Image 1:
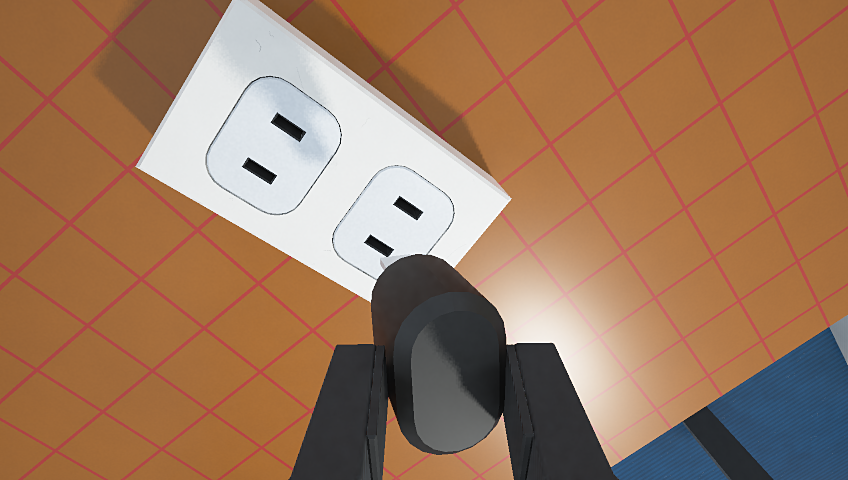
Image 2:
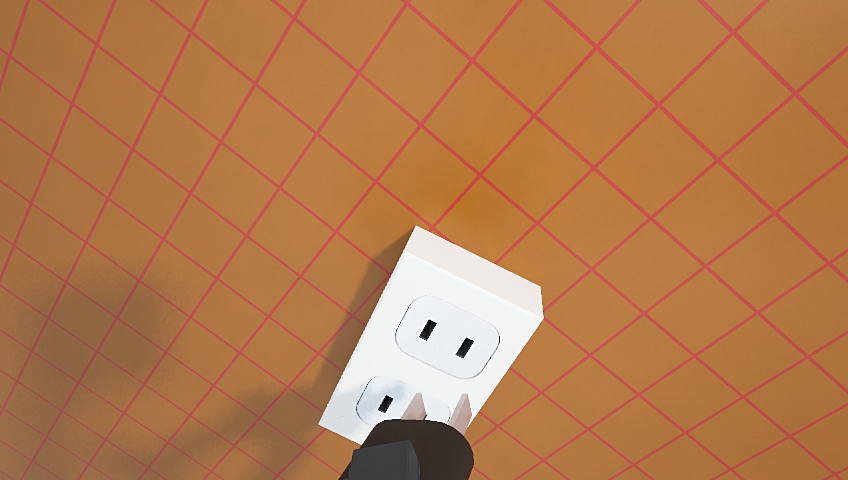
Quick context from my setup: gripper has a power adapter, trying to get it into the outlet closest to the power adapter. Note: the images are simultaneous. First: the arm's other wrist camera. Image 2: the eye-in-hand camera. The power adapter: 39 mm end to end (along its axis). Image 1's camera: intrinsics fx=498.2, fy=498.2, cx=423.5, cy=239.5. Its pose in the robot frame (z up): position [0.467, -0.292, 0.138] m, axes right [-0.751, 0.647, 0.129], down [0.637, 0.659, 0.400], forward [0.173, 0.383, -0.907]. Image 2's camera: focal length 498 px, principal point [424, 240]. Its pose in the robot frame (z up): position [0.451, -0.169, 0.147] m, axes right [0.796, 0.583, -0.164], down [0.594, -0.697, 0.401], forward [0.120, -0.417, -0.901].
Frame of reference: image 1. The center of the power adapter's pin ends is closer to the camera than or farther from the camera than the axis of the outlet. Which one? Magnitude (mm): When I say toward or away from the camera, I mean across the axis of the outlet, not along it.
2 mm farther

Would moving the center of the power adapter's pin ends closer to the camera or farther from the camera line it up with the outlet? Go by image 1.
closer

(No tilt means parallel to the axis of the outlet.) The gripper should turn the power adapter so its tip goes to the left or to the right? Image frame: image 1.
So the tip goes to the right.

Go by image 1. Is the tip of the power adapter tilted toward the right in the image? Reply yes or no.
no

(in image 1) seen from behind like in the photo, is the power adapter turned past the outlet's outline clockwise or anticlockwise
anticlockwise

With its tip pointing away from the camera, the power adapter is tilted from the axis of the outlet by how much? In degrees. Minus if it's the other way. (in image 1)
8
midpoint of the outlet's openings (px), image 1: [393, 227]
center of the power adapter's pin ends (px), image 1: [396, 287]
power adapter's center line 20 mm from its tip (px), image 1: [421, 327]
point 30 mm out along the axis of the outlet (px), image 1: [404, 283]
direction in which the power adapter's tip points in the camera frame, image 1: [-0.26, -0.25, 0.93]
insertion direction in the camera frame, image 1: [-0.13, -0.40, 0.91]
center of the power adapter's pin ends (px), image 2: [444, 403]
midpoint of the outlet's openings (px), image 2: [446, 339]
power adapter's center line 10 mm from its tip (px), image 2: [431, 427]
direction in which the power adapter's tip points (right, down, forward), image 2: [0.33, -0.29, 0.90]
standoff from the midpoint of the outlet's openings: 27 mm
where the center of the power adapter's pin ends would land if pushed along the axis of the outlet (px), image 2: [455, 342]
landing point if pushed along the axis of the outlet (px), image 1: [388, 236]

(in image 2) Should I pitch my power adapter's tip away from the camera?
No.
